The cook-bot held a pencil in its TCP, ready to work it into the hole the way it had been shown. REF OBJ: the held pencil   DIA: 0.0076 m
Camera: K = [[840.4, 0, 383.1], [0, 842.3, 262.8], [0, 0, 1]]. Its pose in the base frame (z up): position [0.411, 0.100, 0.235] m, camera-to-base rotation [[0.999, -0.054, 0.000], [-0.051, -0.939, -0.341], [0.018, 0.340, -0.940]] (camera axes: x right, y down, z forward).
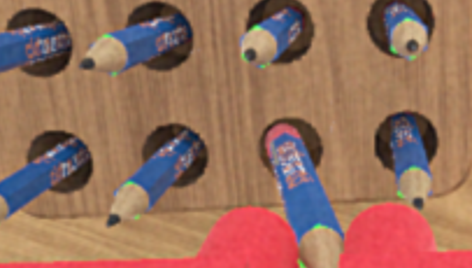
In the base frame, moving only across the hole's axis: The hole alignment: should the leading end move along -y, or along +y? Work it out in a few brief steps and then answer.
Move right ≈ -0.1 mm, along [1.00, -0.05, 0.00]
Move toward the bottom of the picture ≈ 5.9 mm, along [-0.05, -1.00, 0.00]
y: -0.1 × -0.05 + 5.9 × -1.0 = -5.9 mm
Answer: -y

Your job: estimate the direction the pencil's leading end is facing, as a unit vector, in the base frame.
[-0.16, 0.01, -0.99]

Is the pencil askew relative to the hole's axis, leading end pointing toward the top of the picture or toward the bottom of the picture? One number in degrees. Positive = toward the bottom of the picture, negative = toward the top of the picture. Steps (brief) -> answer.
Leading end at (283, 141)
50 mm back along its center line: (305, 204)
If it were straight, that would be at (253, 204)
The difference has a component of 1.7 px toward the bottom of the picture
At about 5.99 px/mm, that's 1.7 / 5.99 = 0.3 mm
Its tail end leans asin(0.3 / 50) = 0° that way
Answer: 0

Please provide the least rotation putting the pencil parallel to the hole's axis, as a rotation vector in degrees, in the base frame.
[-1, -9, 0]

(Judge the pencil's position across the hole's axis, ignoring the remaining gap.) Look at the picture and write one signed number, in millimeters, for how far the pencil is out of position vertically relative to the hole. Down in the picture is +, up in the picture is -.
-5.9 mm

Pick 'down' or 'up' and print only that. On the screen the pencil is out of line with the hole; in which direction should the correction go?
down

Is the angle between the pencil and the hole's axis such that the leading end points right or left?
left

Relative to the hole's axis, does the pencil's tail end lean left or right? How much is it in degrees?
9° right

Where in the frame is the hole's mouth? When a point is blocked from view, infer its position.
(290, 149)

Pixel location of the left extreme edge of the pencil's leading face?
(270, 141)

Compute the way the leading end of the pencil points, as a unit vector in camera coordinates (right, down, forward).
[-0.18, -0.34, 0.92]

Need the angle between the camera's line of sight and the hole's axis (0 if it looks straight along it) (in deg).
13

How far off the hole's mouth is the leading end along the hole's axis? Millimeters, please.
Unclear when looking along the axis: roughly 6 to 27 mm. A side view would help.

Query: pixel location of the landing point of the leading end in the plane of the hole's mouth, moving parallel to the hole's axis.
(290, 125)

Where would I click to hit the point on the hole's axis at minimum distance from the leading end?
(283, 167)
